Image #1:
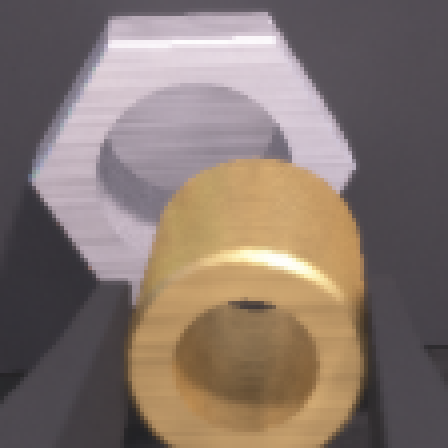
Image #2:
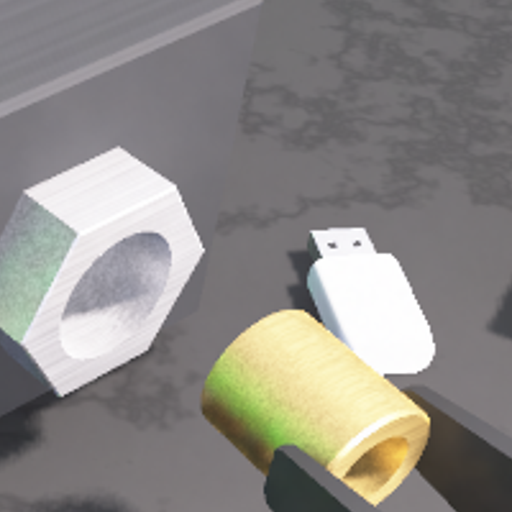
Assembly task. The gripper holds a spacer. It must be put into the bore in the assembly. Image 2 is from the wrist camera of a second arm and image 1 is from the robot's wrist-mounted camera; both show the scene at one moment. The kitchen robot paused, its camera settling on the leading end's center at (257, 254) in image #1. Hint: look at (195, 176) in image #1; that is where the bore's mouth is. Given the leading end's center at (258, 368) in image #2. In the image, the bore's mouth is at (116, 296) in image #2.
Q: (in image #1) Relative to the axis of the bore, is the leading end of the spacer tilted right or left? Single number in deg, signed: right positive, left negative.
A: 6
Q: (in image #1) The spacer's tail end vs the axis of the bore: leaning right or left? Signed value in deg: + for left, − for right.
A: 6
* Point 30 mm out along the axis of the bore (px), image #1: (201, 269)
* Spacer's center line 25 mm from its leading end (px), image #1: (246, 360)
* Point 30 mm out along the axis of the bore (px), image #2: (244, 395)
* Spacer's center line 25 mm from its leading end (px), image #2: (366, 466)
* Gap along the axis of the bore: 27 mm
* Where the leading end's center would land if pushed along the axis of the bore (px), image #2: (143, 282)
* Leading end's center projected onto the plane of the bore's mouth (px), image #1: (243, 173)
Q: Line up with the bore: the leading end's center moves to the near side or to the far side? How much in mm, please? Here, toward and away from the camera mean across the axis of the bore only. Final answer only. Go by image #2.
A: Near side, 4 mm
